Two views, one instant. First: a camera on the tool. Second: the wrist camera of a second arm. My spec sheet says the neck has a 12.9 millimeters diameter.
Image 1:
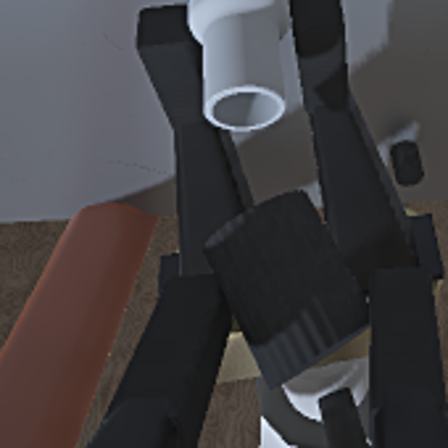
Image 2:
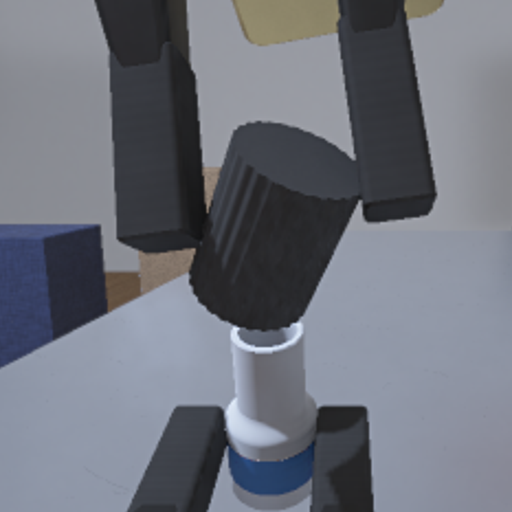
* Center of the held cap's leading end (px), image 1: (256, 222)
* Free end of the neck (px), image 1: (245, 110)
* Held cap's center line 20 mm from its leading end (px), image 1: (316, 337)
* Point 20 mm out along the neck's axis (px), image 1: (252, 227)
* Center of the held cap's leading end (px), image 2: (250, 286)
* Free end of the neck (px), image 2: (267, 330)
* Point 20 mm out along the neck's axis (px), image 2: (262, 226)
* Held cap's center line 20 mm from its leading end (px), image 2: (294, 175)
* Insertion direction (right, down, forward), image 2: [-0.01, 0.92, 0.39]
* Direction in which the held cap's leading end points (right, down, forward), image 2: [-0.38, 0.77, 0.51]
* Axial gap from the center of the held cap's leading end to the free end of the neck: 14.6 mm
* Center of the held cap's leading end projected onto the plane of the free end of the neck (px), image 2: (255, 366)
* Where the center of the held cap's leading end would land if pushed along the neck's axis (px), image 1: (251, 143)
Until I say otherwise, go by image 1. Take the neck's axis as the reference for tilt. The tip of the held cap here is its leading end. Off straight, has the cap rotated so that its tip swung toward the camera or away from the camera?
Toward the camera
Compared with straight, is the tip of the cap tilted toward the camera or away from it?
The tip is tilted 8° toward the camera.
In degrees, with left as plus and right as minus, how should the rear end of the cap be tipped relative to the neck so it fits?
+23°
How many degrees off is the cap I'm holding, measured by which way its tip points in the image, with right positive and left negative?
-23°
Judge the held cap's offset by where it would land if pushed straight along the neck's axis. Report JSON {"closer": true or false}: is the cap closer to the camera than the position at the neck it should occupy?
{"closer": false}
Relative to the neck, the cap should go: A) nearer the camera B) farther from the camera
A
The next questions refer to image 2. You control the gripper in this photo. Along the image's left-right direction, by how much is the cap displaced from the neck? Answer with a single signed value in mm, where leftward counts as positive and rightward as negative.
+2.4 mm
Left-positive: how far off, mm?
2.4 mm
